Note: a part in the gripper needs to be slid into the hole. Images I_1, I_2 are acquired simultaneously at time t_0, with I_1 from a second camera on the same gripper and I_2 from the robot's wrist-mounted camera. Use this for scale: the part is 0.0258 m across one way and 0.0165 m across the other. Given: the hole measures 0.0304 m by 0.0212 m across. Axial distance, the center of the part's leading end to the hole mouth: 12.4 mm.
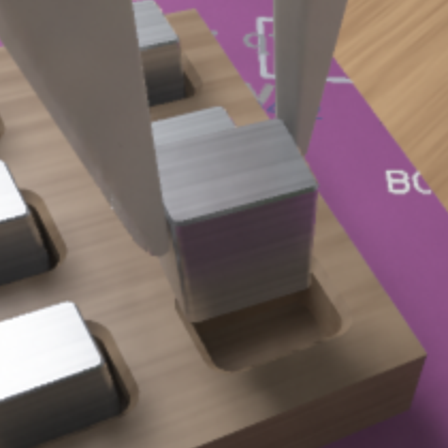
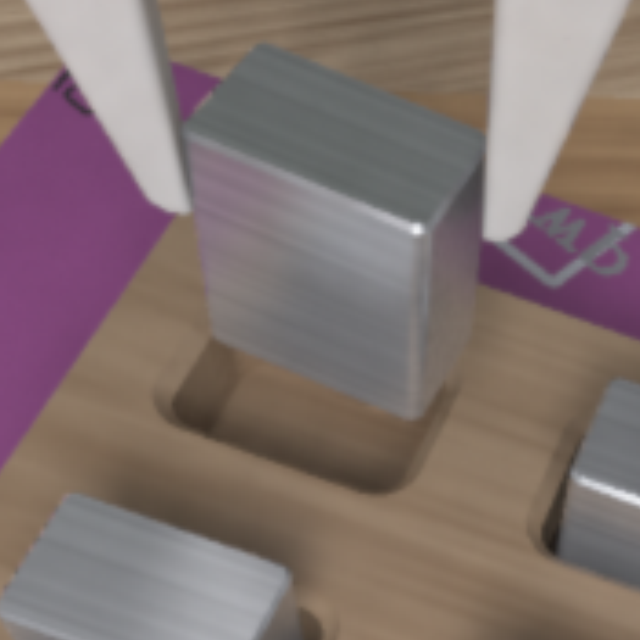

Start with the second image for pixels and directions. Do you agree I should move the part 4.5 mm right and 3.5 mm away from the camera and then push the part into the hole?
No. That move goes the wrong way. Swing the part's tail end 3 deg left and 3 deg toward the camera, pivoting on its bottom. Turn it 3 deg counterclockwise, as seen from its tail end. Shift the part 4.5 mm left and 3.5 mm away from the camera. Then slide it straight in.
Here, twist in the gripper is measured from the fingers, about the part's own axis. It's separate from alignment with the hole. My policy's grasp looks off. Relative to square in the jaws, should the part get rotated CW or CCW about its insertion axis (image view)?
CCW
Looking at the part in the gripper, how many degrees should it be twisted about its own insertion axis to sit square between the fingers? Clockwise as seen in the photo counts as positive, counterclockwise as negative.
-23°
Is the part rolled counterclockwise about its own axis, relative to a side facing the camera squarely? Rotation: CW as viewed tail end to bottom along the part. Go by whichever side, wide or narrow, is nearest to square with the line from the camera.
no
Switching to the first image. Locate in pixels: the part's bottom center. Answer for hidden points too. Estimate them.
(235, 273)
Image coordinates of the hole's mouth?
(264, 309)
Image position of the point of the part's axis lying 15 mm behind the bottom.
(232, 219)
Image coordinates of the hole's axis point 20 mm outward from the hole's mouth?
(263, 240)
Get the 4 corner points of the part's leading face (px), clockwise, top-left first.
(161, 260), (278, 228), (308, 287), (190, 323)
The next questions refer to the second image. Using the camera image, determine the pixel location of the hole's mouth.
(311, 384)
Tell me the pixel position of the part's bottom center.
(344, 335)
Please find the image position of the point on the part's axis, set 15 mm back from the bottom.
(342, 229)
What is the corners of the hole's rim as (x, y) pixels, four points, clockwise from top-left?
(234, 285), (456, 364), (393, 490), (157, 405)
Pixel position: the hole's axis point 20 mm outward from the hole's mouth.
(296, 263)
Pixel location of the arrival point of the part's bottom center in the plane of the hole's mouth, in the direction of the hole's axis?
(350, 405)
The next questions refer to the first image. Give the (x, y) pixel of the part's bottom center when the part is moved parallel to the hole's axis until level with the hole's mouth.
(238, 314)
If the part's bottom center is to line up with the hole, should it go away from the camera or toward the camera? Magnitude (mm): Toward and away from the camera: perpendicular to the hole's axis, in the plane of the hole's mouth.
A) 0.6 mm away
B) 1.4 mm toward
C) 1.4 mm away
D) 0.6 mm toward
C
